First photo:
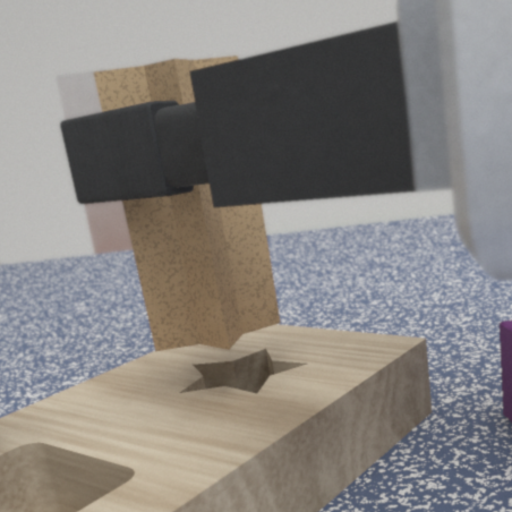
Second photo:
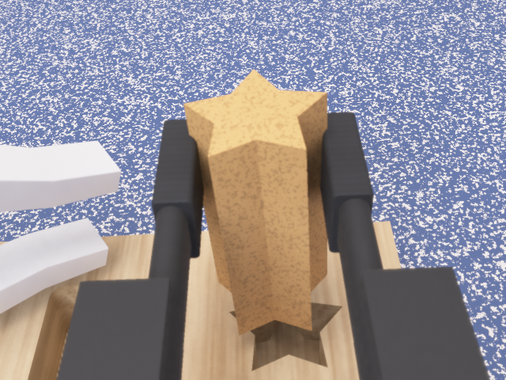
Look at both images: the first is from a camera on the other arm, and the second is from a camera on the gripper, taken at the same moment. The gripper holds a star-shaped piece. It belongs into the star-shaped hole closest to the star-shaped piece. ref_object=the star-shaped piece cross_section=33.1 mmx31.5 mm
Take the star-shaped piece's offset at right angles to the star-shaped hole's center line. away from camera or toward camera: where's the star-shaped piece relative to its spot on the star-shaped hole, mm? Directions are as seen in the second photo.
away from camera, 3.2 mm
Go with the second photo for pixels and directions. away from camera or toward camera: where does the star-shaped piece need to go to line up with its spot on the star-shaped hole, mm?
toward camera, 3.2 mm
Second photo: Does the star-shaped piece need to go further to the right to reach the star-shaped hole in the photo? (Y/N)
Y
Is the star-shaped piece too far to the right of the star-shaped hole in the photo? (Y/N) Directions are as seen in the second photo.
N
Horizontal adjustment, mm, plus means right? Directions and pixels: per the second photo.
3.6 mm
